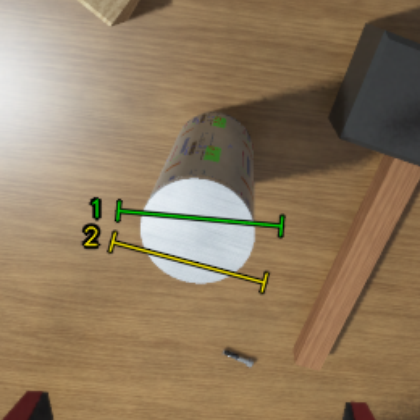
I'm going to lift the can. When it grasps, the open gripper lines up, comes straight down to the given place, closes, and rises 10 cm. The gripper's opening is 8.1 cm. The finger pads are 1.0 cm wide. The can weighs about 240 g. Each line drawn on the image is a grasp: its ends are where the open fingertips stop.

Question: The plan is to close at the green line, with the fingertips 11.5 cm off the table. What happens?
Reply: It's held firmly, and lifts cleanly.
